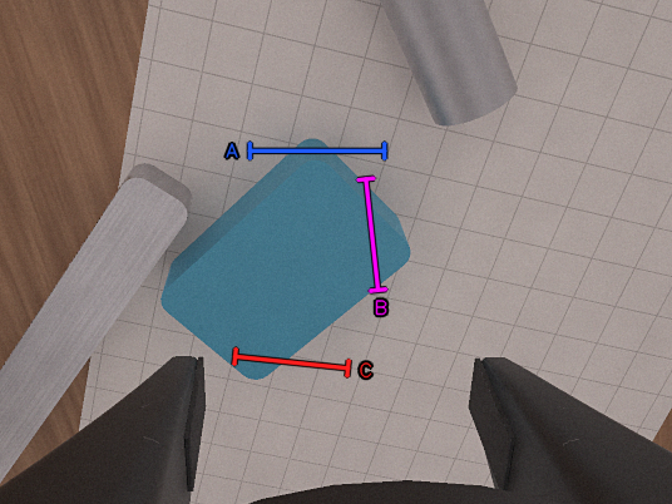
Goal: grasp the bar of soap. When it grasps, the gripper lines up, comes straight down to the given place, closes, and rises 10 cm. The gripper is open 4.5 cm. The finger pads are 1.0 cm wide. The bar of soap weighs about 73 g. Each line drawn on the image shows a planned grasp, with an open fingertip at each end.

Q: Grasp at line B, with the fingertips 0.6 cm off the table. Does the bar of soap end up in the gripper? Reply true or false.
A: false
